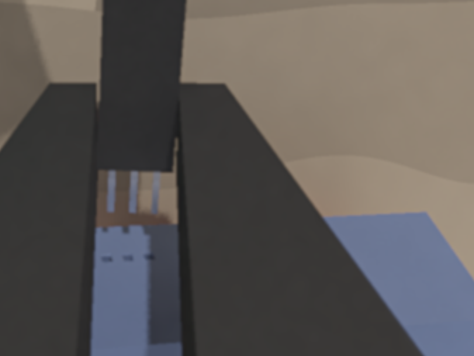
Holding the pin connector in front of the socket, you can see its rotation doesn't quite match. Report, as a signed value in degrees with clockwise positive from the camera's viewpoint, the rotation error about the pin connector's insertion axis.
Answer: +14 degrees
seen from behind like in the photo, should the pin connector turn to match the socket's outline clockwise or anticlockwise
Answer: anticlockwise
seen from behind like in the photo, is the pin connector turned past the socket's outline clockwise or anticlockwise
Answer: clockwise
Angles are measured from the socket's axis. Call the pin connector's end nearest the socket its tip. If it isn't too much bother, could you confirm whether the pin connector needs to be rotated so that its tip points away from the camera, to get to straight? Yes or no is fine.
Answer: No
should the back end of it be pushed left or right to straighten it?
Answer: right
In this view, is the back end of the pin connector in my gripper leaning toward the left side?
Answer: Yes
